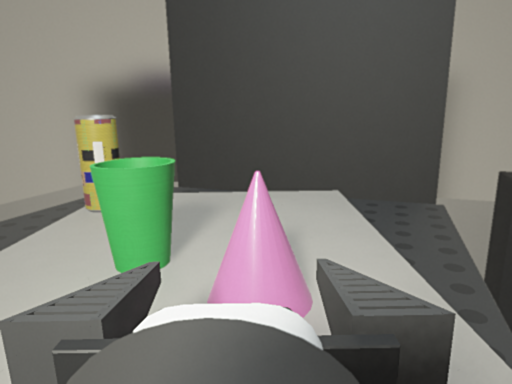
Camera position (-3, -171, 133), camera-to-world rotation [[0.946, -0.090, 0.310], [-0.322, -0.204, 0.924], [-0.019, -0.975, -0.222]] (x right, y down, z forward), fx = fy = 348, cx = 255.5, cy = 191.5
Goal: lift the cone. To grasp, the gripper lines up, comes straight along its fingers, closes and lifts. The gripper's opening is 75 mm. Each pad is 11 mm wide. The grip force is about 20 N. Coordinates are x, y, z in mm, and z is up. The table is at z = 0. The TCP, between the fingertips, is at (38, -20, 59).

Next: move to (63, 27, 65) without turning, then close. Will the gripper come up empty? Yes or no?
Yes

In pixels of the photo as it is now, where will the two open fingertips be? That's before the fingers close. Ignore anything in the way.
(195, 226) and (315, 223)

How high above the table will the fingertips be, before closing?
65 mm

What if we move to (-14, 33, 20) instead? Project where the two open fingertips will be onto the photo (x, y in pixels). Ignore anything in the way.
(71, 309) and (196, 307)
